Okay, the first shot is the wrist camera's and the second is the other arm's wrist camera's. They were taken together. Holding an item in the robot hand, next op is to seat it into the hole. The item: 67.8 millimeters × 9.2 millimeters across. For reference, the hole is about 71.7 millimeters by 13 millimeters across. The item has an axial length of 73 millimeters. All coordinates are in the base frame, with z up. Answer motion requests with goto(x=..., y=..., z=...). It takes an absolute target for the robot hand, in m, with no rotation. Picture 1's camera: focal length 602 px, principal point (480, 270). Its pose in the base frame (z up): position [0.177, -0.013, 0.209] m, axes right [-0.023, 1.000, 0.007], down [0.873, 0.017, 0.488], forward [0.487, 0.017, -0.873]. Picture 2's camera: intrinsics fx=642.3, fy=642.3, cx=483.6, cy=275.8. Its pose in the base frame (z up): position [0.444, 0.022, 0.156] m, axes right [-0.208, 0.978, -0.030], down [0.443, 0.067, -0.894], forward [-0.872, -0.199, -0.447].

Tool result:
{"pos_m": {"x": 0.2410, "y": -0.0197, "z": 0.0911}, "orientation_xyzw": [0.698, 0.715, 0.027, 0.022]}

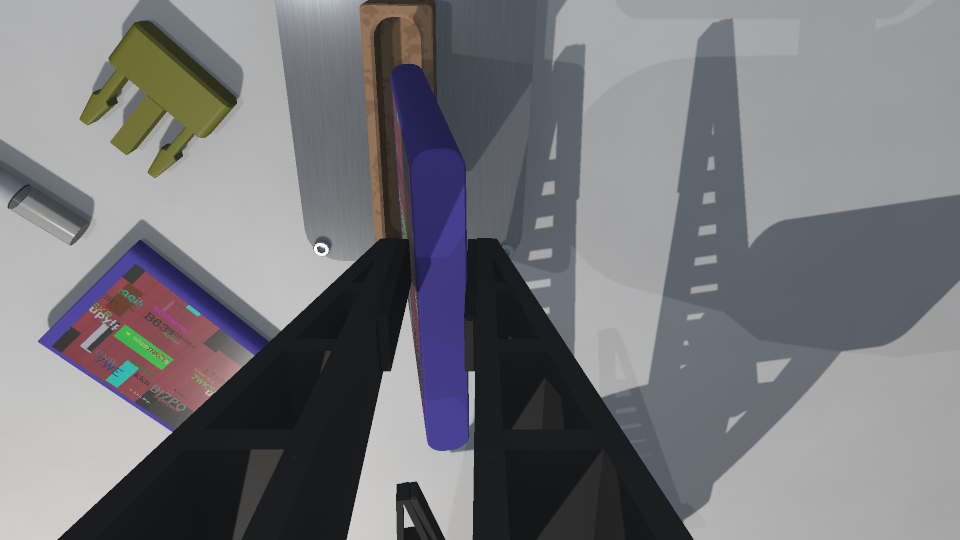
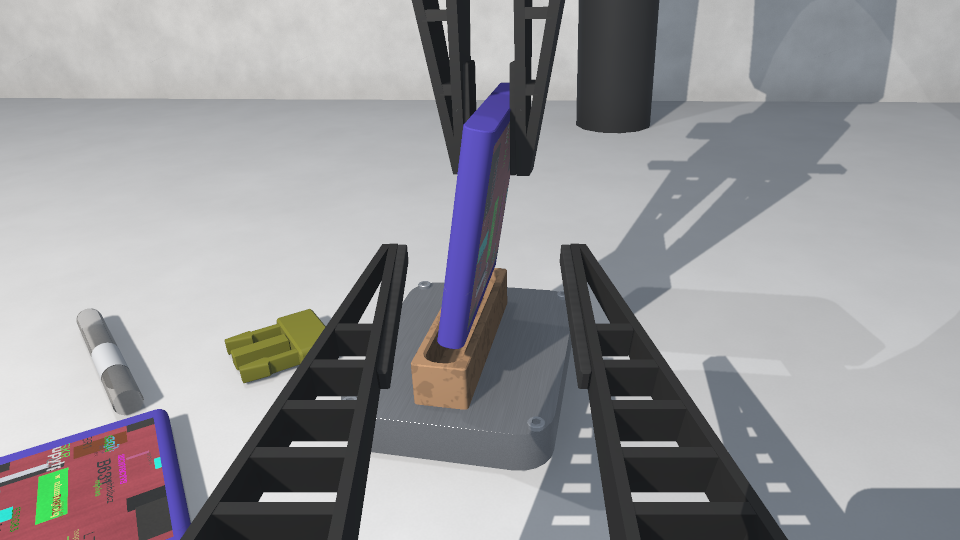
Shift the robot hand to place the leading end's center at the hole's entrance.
goto(x=0.2328, y=-0.0240, z=0.0812)
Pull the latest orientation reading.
[0.698, 0.715, 0.027, 0.022]
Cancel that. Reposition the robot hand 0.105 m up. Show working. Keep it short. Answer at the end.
Now at {"x": 0.2410, "y": -0.0197, "z": 0.0911}
Move by {"x": 0.0000, "y": 0.0000, "z": 0.1050}
x: 0.2410 + 0.0000 = 0.2410
y: -0.0197 + 0.0000 = -0.0197
z: 0.0911 + 0.1050 = 0.1961
Final answer: goto(x=0.2410, y=-0.0197, z=0.1961)
